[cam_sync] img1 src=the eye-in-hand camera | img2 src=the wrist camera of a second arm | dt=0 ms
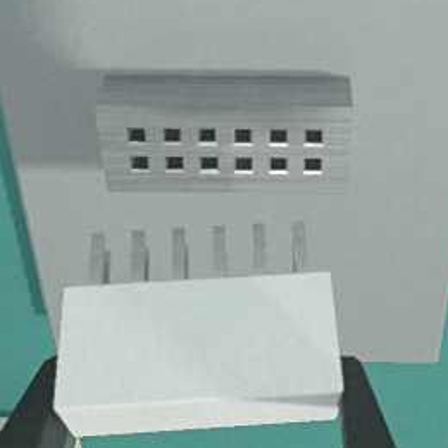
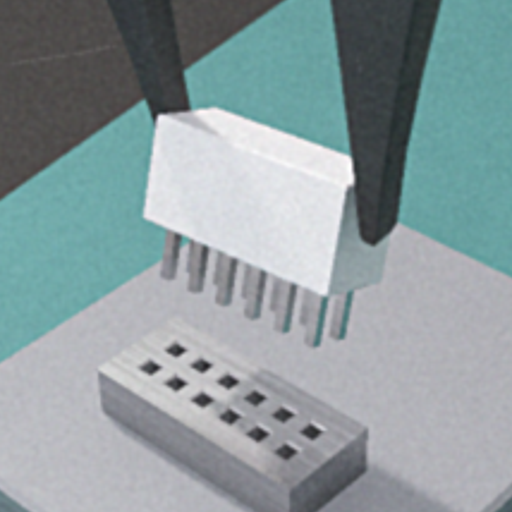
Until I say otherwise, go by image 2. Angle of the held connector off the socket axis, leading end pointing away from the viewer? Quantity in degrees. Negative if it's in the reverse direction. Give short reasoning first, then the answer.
If it were straight, the held connector would be seen about 51° from end-on
It's seen about 70° from end-on
Its back end leans 70 - 51 = 19° away from the viewer, so its leading end points toward the viewer
So: -19

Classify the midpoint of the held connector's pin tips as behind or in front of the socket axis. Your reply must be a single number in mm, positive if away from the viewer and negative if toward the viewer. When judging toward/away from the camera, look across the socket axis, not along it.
0.0

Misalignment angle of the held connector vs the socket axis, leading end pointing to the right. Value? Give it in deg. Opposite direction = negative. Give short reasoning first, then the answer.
Leading end at (250, 307)
20 mm back along its center line: (273, 161)
If it were straight, that would be at (246, 180)
The difference has a component of 28.9 px to the right
At about 7.99 px/mm, that's 28.9 / 7.99 = 3.6 mm
Its back end leans asin(3.6 / 20) = 10° that way, so its leading end points to the left
So: -10
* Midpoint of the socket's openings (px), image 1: (225, 151)
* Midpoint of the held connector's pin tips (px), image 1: (200, 238)
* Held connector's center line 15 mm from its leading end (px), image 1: (201, 352)
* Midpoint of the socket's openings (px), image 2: (229, 397)
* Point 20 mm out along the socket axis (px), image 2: (224, 281)
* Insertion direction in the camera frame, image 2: [0.03, 0.80, 0.60]
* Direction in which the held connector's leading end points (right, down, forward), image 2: [-0.15, 0.94, 0.32]
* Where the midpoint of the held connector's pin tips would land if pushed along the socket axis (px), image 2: (252, 396)
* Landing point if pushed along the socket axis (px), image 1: (210, 163)

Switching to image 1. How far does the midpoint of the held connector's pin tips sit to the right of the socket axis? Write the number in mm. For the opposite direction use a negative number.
-2.0
